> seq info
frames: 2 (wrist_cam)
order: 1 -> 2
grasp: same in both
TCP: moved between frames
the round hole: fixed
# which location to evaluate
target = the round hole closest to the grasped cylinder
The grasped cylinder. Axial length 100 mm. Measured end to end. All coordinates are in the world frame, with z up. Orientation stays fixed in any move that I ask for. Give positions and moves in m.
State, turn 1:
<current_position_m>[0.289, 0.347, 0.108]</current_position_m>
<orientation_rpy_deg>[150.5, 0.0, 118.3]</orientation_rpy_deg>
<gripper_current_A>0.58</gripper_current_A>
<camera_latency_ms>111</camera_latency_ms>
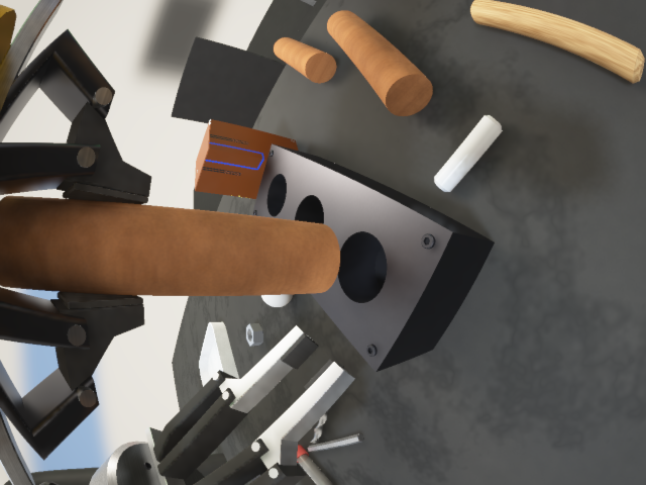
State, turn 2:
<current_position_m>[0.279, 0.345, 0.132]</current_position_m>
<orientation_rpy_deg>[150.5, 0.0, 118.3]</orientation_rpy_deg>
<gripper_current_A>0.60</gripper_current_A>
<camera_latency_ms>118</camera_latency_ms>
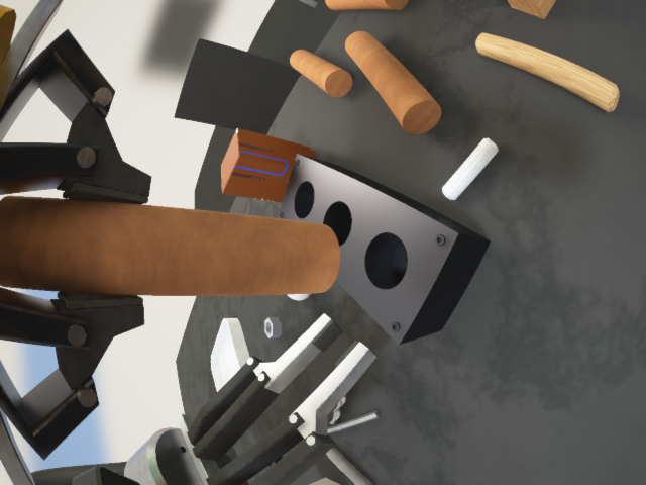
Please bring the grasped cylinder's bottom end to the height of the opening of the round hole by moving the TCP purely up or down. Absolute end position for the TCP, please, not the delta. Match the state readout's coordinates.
[0.279, 0.345, 0.097]

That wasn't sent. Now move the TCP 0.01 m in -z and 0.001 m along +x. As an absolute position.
[0.280, 0.345, 0.122]

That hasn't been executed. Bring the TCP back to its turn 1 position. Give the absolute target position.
[0.289, 0.347, 0.108]
